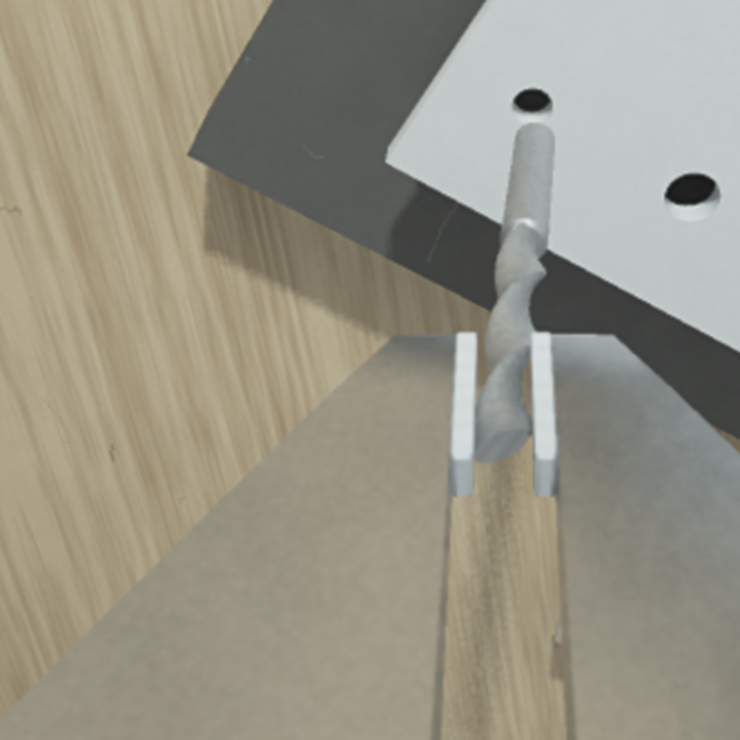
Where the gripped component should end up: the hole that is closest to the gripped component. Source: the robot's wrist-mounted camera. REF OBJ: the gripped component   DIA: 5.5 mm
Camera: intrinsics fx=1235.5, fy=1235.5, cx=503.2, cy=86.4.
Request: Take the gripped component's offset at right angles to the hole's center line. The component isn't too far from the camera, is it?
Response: No, it isn't.
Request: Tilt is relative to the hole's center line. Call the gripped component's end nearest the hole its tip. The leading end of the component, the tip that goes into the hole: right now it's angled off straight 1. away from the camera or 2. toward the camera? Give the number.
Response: 1
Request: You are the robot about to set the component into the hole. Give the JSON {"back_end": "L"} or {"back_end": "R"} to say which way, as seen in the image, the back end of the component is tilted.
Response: {"back_end": "L"}
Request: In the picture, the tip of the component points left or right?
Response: right
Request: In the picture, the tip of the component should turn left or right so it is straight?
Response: left
